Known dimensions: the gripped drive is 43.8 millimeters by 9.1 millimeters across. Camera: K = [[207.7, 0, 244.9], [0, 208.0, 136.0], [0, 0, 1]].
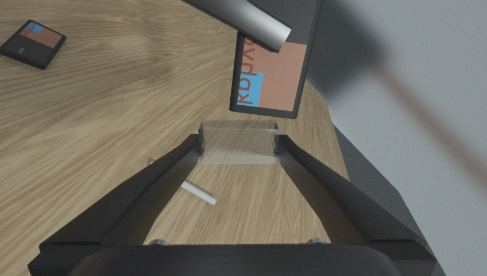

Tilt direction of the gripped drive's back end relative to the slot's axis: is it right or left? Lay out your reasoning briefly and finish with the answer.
Tip at (262, 113)
50 mm back along its center line: (277, 27)
If it were straight, that would be at (268, 25)
The difference has a component of 10.1 px right
At about 1.83 px/mm, that's 10.1 / 1.83 = 5.5 mm
Its back end leans asin(5.5 / 50) = 6° that way, so its tip points left
=> right
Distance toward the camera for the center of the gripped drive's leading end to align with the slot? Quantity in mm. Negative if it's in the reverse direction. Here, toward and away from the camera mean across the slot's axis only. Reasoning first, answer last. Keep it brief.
Tip at (262, 113), slot at (239, 124)
Gap along the axis ≈ 7.1 mm
Pushed straight in, it lands at (262, 124)
Its miss has a component of 0.8 px away from the camera
Scale that way ≈ 0.58 px/mm
Offset = 0.8 / 0.58 = 1.4 mm
=> 1.4
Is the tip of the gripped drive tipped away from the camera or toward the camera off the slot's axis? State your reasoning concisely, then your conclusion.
If it were straight, the gripped drive would be seen about 70° from end-on
It's seen about 76° from end-on
Its back end leans 76 - 70 = 6° away from the camera, so its tip points toward the camera
=> toward
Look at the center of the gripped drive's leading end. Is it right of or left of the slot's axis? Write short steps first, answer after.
Tip at (262, 113), slot at (239, 124)
Gap along the axis ≈ 7.1 mm
Pushed straight in, it lands at (262, 124)
Its miss has a component of 23.1 px right
Scale that way ≈ 1.52 px/mm
Offset = 23.1 / 1.52 = 15.2 mm
=> right
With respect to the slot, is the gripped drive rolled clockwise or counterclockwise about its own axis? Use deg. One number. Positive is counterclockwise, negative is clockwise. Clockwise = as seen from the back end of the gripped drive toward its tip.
0
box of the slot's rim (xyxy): [203, 120, 274, 127]
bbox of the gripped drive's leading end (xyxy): [229, 108, 296, 119]
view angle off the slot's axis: 67 deg
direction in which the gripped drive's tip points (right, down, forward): [-0.13, 0.93, 0.36]
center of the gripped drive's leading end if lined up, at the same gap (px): (239, 113)
